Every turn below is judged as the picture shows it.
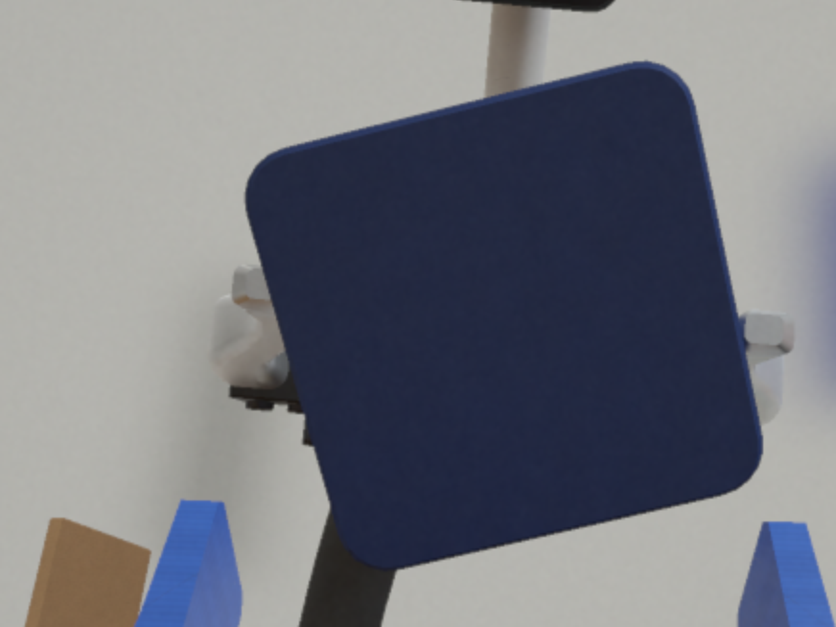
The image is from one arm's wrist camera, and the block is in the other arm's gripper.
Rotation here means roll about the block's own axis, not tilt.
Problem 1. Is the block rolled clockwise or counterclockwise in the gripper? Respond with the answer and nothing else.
counterclockwise
